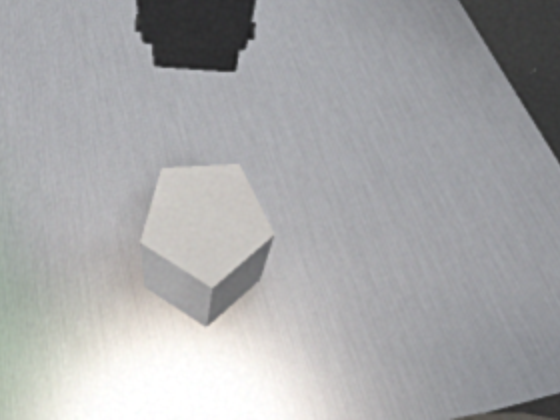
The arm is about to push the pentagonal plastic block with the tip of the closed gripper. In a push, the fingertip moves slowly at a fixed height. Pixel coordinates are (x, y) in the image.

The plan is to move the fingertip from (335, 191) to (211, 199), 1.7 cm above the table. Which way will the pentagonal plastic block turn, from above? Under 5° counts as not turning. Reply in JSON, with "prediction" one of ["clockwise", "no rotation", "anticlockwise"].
{"prediction": "anticlockwise"}
